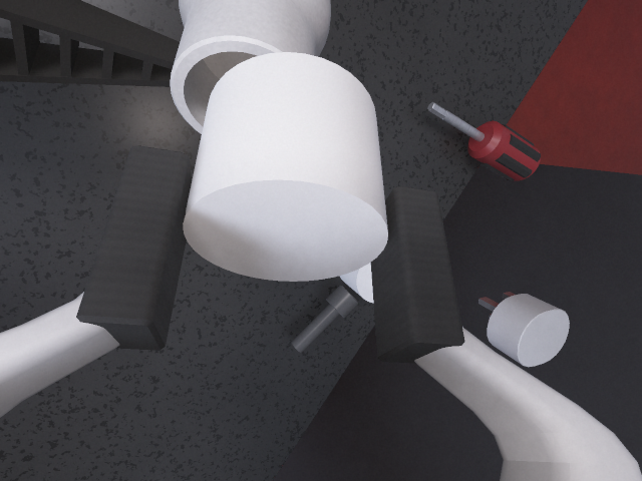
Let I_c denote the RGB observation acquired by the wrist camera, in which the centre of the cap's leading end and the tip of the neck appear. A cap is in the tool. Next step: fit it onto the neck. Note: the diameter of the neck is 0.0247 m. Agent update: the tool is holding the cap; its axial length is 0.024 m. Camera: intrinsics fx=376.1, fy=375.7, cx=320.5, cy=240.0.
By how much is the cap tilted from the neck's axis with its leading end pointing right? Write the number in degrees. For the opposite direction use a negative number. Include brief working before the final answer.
Leading end at (293, 127)
20 mm back along its center line: (288, 221)
If it were straight, that would be at (288, 221)
The difference has a component of 0.0 px right
At about 6.49 px/mm, that's 0.0 / 6.49 = 0.0 mm
Its rear end leans asin(0.0 / 20) = 0° that way
So: 0
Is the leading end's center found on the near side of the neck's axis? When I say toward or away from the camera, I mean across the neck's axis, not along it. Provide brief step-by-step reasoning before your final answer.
Leading end at (293, 127), neck at (244, 104)
Gap along the axis ≈ 2.1 mm
Pushed straight on, it lands at (293, 119)
Its miss has a component of 6.9 px to the far side
Scale that way ≈ 4.31 px/mm
Offset = 6.9 / 4.31 = 1.6 mm
So: No
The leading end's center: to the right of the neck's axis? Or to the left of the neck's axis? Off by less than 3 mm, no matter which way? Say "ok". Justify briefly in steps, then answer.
Leading end at (293, 127), neck at (244, 104)
Gap along the axis ≈ 2.1 mm
Pushed straight on, it lands at (293, 119)
Its miss has a component of 50.6 px right
Scale that way ≈ 5.67 px/mm
Offset = 50.6 / 5.67 = 8.9 mm
So: Right
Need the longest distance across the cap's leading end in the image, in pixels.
169 px
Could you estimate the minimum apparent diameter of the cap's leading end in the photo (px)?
127 px
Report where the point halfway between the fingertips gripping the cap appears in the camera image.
(290, 194)
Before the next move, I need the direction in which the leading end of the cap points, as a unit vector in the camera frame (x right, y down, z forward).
[0.00, -0.87, 0.49]
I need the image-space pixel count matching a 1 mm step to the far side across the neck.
4.5
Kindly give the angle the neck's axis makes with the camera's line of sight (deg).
42°
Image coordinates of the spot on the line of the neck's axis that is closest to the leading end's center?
(242, 113)
